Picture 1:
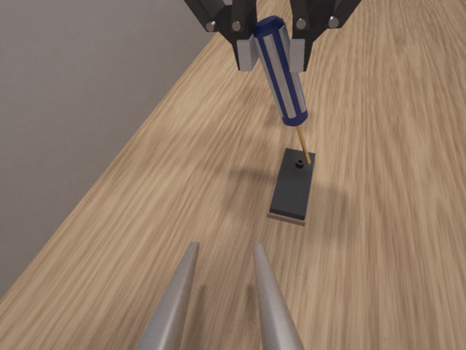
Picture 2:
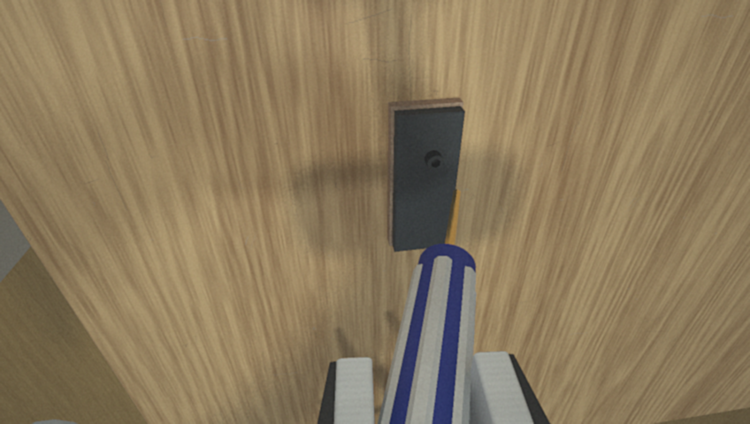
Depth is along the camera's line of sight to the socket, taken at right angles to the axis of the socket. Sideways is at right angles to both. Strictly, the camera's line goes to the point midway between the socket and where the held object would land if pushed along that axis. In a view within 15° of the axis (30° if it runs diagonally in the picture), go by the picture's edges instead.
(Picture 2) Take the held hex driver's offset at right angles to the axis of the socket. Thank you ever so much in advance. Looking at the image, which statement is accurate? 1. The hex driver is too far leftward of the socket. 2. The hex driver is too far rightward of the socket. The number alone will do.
2
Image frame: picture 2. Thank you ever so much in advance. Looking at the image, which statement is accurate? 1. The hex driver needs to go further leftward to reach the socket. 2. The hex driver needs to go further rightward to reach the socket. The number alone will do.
1
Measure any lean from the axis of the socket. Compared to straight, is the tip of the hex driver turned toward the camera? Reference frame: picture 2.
No
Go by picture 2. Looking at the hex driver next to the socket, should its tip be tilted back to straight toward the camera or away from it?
Its tip should be tilted back toward the camera.
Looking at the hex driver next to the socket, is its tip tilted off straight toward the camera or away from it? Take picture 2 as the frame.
Its tip is tilted off away from the camera.
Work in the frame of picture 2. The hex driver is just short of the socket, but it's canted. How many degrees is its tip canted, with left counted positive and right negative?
-19°
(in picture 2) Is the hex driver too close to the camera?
No.
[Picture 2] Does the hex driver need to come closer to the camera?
Yes.
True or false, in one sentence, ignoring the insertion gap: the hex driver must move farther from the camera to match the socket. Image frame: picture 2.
False, it must not move farther from the camera.
